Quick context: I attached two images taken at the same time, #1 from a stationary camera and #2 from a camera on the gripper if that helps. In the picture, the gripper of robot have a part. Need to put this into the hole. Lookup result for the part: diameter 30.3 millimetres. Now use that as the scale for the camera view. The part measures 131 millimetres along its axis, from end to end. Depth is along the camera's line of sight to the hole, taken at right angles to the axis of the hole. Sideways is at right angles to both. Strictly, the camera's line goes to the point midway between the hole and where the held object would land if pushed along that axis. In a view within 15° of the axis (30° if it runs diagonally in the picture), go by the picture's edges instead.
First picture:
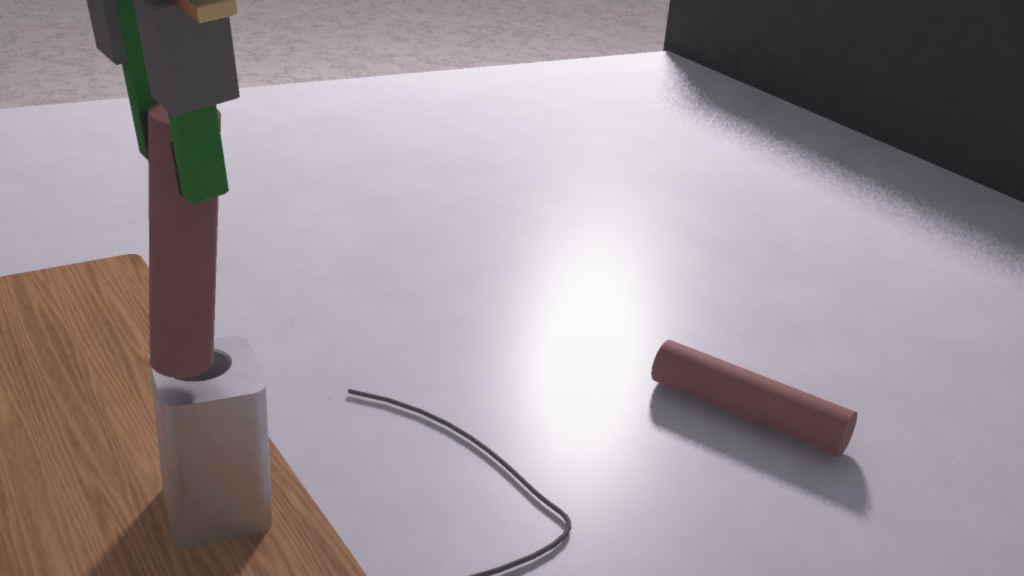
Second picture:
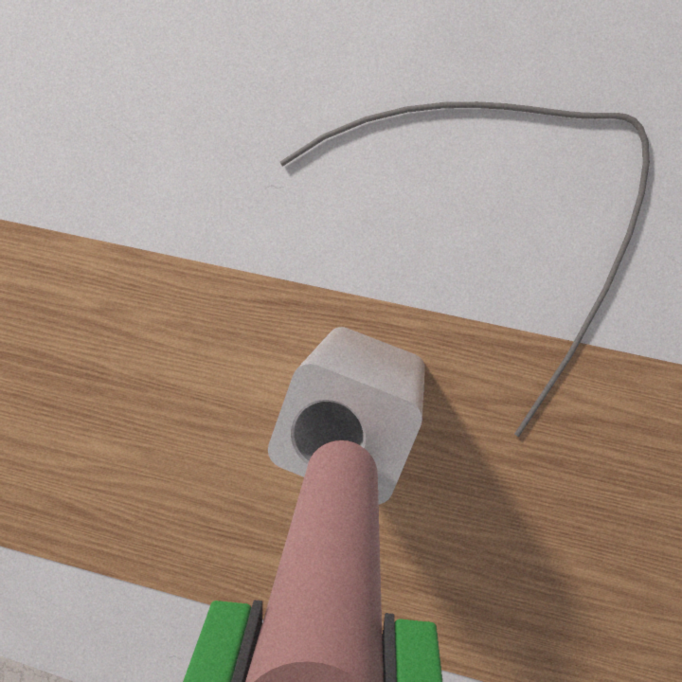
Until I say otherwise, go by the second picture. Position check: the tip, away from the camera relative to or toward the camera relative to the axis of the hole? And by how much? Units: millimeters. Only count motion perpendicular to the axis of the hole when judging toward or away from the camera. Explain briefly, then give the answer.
The second picture: tip at x=342, y=474, hole at x=327, y=436
The first picture: tip at x=181, y=360, hole at x=198, y=363
Let g be the gap along the axis, d the offset away from the second picture's camera, and s the offset to the right in the second picture
s ≈ 12.0 mm
In the second picture it looks 11.7 mm out along the axis: 0.4 g + 0.92 d - 0.05 s = 11.7
In the first picture it looks 2.6 mm out along the axis: 0.85 g - 0.05 d - 0.52 s = 2.6
Solving: g = 10.9 mm, d = 8.6 mm
Final answer: 8.6 mm away
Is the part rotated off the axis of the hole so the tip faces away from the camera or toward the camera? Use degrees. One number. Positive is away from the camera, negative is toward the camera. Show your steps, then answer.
Tip at x=342, y=474
50 mm back along its center line: x=334, y=532
If it were straight, that would be at x=319, y=536
The difference has a component of 9.7 px toward the camera
At about 2.62 px/mm, that's 9.7 / 2.62 = 3.7 mm
Its tail end leans asin(3.7 / 50) = 4° that way, so its tip points away from the camera
Final answer: 4
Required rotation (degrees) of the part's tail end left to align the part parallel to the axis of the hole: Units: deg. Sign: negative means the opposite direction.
5
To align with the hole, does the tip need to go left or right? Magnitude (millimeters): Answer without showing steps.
12.0 mm left
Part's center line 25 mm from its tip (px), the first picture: x=182, y=317
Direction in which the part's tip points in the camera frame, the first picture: [-0.17, 0.85, 0.50]
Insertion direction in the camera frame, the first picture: [-0.07, 0.89, 0.46]
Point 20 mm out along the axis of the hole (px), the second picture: x=319, y=454
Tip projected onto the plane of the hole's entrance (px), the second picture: x=345, y=464
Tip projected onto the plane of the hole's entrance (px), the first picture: x=183, y=378
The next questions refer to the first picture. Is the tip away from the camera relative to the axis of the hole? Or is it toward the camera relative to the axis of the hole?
Toward
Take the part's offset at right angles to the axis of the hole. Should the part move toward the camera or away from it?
away
